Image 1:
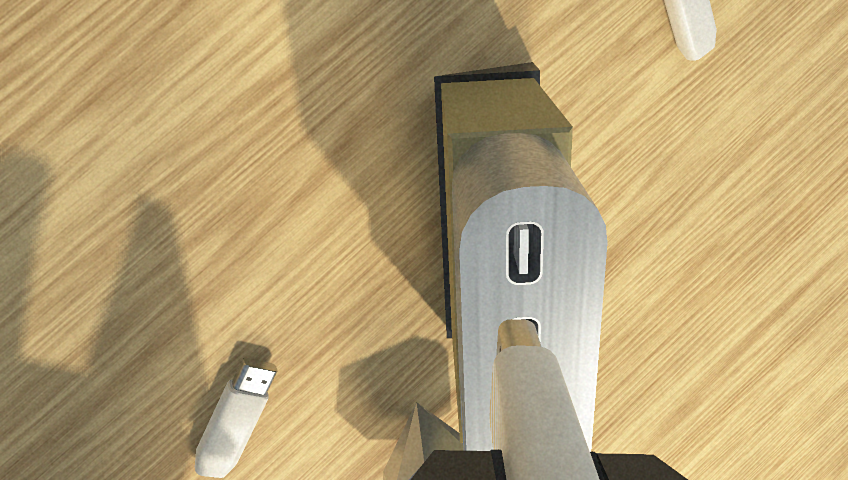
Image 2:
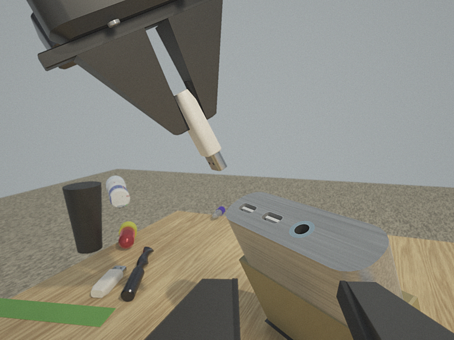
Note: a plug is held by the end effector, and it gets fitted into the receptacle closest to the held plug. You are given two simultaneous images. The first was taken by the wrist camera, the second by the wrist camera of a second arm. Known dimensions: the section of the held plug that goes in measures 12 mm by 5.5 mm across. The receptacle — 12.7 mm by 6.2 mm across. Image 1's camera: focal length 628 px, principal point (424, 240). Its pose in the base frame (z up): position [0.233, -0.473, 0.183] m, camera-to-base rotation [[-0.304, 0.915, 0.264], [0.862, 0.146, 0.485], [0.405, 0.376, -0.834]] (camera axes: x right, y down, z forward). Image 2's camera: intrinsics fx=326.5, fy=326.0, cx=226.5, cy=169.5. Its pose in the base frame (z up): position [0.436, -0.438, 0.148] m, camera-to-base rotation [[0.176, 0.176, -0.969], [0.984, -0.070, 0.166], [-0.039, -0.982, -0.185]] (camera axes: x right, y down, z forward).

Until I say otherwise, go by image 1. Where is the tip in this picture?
(514, 354)
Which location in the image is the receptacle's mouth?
(524, 254)
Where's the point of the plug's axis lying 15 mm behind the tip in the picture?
(528, 414)
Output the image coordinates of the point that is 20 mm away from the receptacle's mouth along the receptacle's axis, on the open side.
(542, 309)
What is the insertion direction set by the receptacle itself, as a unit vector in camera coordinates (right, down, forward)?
[0.00, -0.43, 0.90]
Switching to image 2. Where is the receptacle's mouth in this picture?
(247, 208)
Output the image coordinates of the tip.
(219, 168)
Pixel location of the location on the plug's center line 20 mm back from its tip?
(201, 134)
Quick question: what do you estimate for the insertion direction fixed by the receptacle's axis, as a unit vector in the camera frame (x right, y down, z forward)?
[0.37, 0.84, 0.38]
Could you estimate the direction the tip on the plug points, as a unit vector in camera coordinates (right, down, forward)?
[0.44, 0.84, 0.30]
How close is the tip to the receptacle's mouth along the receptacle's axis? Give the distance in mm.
31 mm
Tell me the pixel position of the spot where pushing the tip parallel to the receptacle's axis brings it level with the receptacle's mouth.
(240, 214)
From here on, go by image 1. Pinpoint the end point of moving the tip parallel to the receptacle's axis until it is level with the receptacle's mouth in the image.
(493, 259)
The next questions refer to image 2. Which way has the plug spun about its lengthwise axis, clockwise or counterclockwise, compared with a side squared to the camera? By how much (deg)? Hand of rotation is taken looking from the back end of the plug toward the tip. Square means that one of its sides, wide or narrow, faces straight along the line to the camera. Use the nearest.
19° counterclockwise
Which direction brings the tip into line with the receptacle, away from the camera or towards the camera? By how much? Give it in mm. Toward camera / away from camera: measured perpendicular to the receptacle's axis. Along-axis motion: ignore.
3 mm away
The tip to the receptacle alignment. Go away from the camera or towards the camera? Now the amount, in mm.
3 mm away
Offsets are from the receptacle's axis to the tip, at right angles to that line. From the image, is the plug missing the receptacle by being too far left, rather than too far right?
Yes
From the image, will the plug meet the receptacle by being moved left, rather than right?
No
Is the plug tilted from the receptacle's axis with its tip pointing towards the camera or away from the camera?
Towards
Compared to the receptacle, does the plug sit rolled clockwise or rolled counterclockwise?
Clockwise
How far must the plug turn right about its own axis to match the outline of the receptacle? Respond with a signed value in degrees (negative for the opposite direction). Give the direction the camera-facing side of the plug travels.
5
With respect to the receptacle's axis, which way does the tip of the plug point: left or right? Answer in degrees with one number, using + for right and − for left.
4
